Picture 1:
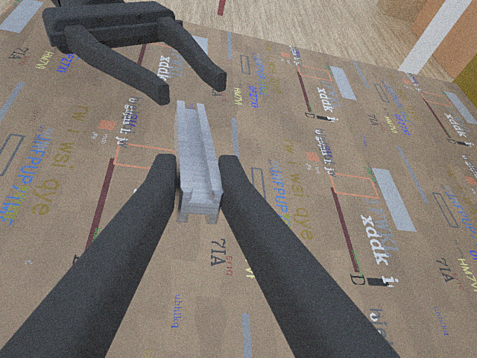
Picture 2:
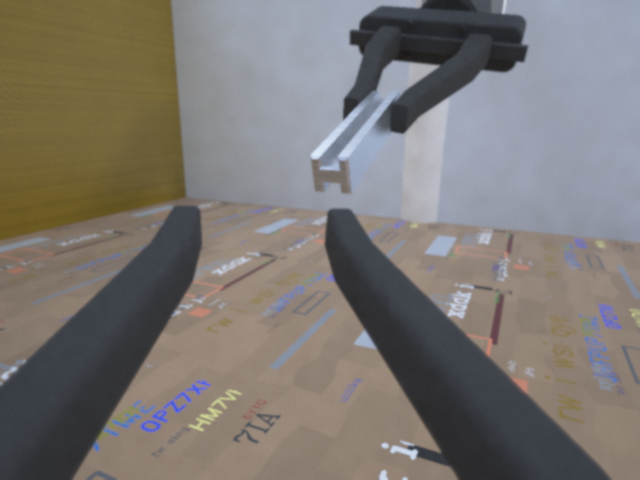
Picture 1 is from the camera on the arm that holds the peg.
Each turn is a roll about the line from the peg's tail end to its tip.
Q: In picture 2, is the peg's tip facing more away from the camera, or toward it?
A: Toward

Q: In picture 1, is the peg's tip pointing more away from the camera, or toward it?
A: Away

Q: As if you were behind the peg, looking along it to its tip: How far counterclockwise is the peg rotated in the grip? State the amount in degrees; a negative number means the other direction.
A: -7

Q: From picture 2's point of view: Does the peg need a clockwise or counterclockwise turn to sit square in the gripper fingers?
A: Clockwise
